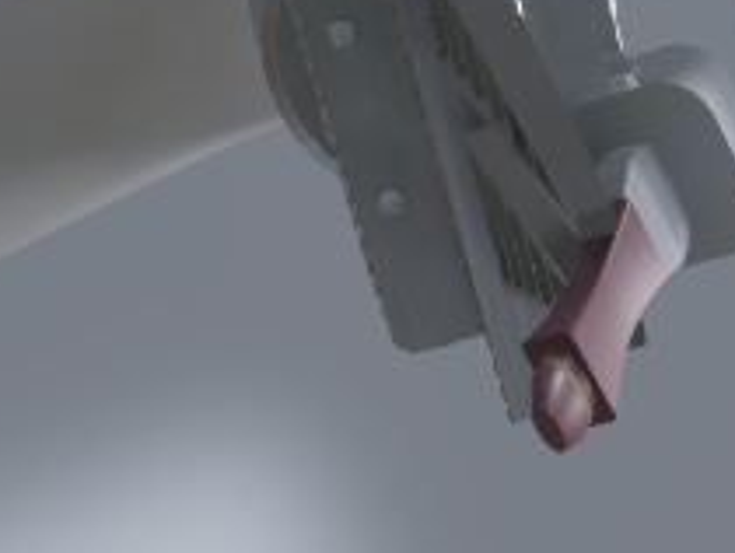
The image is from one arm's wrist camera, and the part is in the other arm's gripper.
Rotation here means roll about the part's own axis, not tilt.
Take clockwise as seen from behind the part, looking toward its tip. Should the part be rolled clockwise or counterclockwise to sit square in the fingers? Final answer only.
counterclockwise

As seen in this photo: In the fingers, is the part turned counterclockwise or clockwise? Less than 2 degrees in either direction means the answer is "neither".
counterclockwise

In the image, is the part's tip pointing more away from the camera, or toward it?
toward
